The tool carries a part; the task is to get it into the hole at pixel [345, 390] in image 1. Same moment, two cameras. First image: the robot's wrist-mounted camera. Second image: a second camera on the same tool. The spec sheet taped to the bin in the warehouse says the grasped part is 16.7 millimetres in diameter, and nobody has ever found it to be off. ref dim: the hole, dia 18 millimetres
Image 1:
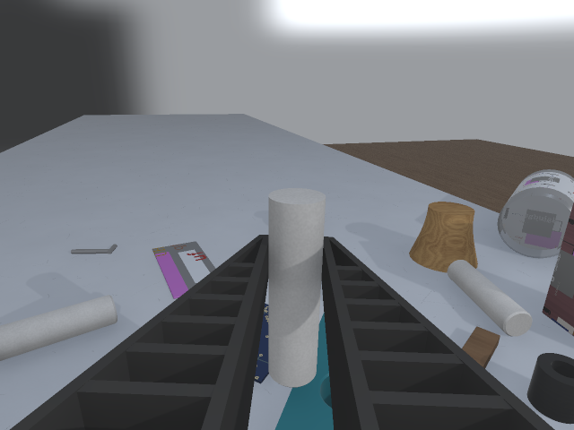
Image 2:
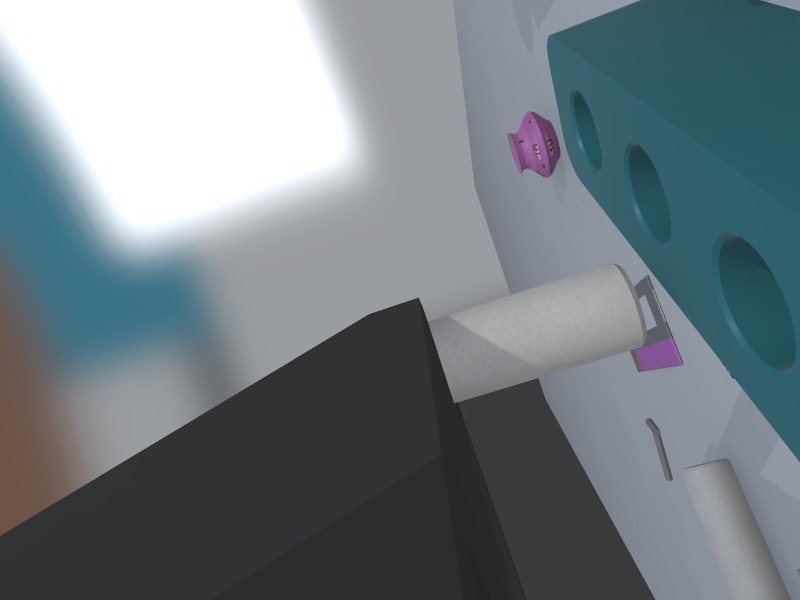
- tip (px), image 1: [292, 370]
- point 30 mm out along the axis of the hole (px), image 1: [352, 317]
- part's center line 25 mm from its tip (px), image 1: [294, 309]
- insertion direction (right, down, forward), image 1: [-0.02, 0.94, 0.33]
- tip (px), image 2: [629, 303]
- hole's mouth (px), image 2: [646, 196]
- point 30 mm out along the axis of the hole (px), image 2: [480, 252]
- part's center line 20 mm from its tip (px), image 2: [526, 335]
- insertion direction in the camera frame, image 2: [0.94, -0.31, -0.14]
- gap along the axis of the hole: 7 mm
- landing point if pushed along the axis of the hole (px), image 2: [665, 291]
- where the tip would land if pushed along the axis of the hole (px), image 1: [292, 386]
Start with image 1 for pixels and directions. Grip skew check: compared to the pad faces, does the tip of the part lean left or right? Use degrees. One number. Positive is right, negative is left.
0.0
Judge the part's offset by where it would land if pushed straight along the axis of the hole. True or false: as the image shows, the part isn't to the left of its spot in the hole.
False
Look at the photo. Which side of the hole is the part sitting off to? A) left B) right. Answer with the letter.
A
